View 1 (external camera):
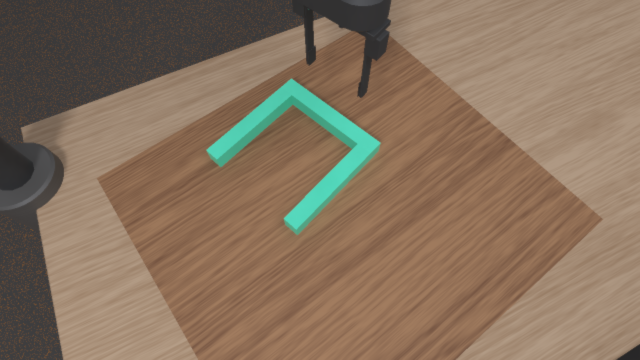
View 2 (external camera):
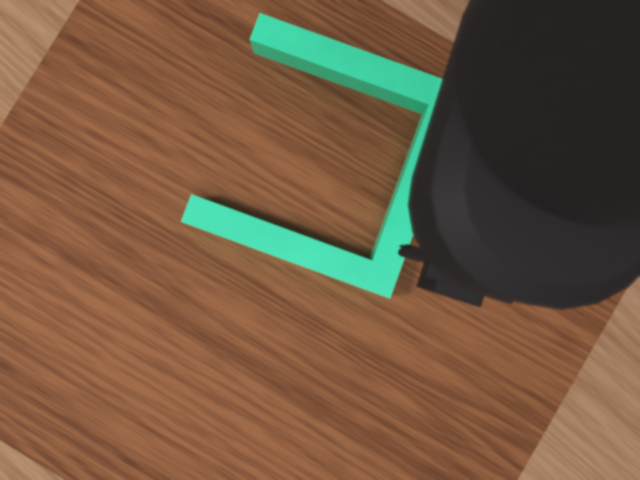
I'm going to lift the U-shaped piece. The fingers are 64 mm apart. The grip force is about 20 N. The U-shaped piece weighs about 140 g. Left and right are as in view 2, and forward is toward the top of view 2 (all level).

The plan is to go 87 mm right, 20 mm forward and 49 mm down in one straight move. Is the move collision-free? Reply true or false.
true
